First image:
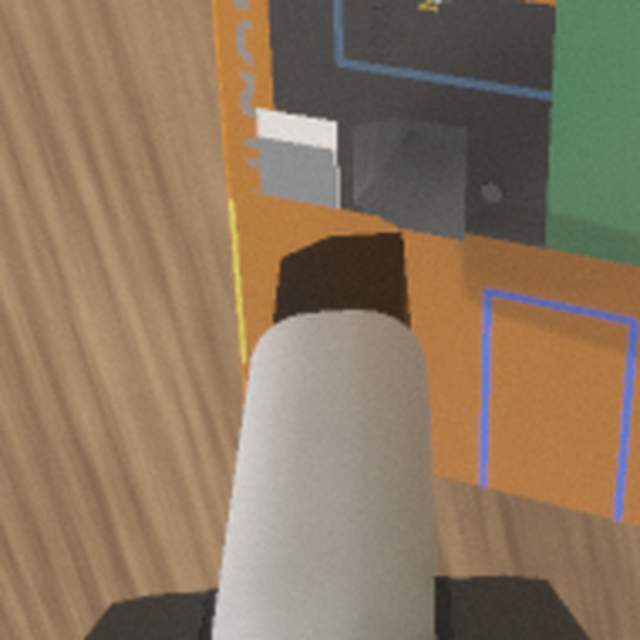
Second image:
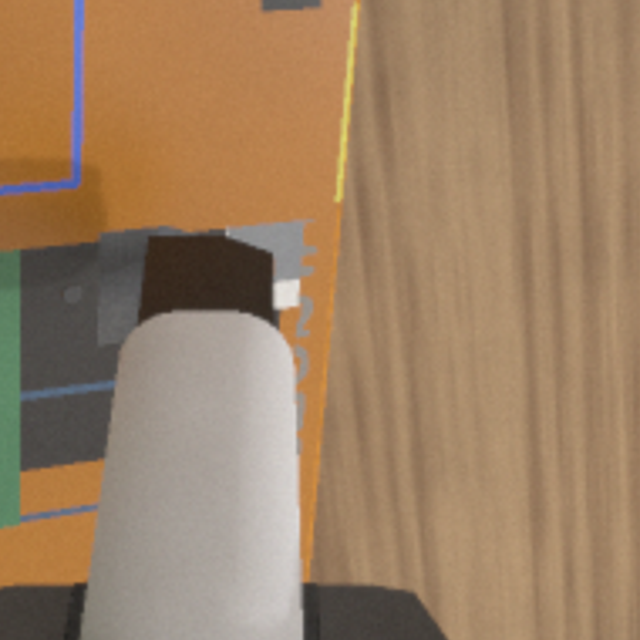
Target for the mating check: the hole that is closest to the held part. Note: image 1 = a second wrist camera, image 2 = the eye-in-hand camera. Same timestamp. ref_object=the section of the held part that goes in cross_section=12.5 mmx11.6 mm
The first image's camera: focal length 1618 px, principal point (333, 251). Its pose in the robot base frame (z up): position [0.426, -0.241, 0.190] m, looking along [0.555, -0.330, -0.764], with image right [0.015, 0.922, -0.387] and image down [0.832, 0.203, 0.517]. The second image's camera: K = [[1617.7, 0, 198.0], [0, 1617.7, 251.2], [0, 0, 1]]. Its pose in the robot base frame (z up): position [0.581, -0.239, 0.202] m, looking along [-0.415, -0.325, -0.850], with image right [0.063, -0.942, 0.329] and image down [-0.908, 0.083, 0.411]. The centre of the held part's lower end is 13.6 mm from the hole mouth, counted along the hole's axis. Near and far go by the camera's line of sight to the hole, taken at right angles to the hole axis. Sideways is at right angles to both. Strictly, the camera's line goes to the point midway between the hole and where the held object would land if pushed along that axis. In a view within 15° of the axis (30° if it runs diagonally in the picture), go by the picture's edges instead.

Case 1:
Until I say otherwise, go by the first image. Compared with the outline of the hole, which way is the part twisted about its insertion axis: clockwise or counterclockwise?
It's twisted counterclockwise.
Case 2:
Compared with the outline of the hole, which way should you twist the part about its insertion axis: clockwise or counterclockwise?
Twist it clockwise.
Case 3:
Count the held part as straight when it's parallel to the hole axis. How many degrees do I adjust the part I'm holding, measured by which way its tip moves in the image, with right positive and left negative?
16°
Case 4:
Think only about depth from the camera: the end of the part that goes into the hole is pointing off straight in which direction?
Away from the camera
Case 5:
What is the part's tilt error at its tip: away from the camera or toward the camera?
The tip is off by 15° away from the camera.
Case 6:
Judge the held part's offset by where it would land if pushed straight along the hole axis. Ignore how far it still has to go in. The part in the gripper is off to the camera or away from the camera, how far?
Away from the camera, 5 mm.
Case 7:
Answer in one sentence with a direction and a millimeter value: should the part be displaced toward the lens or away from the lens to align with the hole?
It should be displaced 5 mm toward the lens.
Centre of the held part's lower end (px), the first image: (346, 292)
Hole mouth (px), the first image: (408, 175)
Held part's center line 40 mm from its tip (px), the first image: (332, 571)
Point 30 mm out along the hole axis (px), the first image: (284, 346)
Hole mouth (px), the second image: (154, 283)
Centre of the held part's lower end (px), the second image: (212, 292)
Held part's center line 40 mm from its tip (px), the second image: (197, 570)
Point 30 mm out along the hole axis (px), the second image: (259, 431)
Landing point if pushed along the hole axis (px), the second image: (167, 234)
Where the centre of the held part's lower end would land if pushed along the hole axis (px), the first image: (398, 220)
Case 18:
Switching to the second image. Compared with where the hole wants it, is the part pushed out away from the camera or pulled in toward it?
Pulled in
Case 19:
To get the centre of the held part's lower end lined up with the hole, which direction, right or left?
Left
